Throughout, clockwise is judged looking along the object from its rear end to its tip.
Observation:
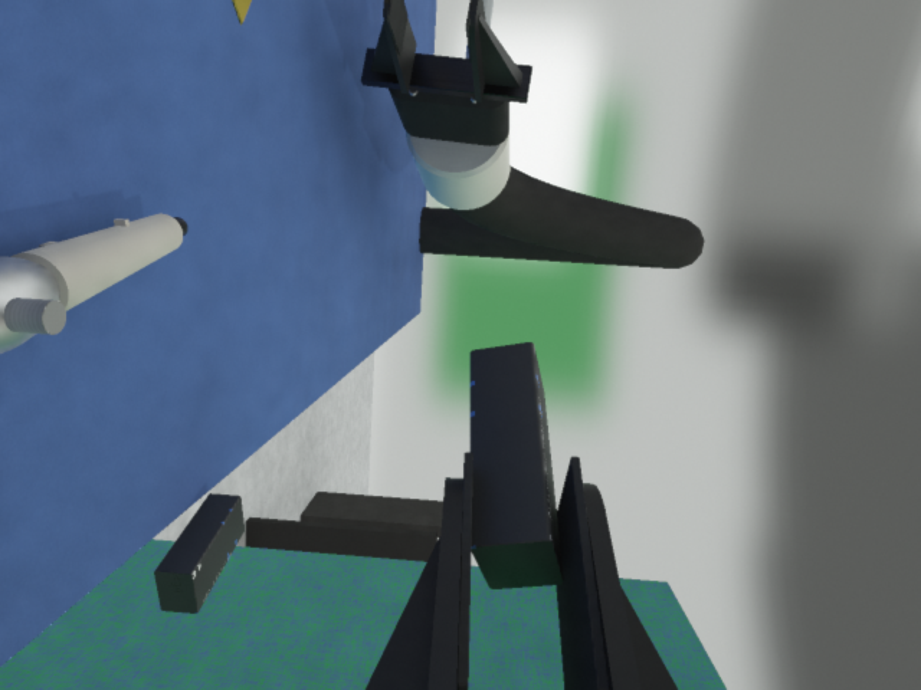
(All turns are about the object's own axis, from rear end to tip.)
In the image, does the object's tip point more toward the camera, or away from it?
Away
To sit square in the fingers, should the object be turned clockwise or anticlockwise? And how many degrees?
Clockwise, 14.1°
